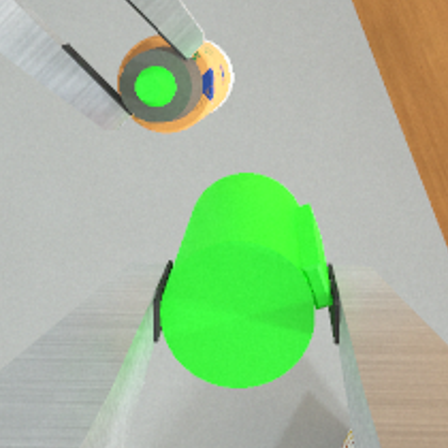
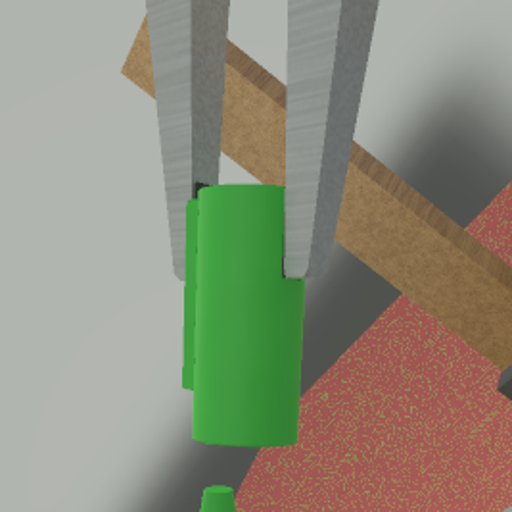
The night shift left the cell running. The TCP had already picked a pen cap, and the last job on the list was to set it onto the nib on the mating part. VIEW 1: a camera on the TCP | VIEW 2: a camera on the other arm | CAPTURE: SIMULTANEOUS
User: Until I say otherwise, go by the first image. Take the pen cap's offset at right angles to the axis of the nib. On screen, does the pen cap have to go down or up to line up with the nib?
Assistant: Up
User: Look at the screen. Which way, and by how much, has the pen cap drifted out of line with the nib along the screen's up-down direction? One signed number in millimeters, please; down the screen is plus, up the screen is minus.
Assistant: +25.1 mm
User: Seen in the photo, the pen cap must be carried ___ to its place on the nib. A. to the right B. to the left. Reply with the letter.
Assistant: B
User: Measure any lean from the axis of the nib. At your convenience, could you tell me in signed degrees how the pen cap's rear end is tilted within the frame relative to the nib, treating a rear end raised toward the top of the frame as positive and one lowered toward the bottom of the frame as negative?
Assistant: -4°
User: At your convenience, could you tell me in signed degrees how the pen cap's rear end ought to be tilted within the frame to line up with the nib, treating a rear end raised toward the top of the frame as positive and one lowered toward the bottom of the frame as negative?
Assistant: +4°
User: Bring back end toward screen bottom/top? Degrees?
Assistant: Toward screen top, 4°
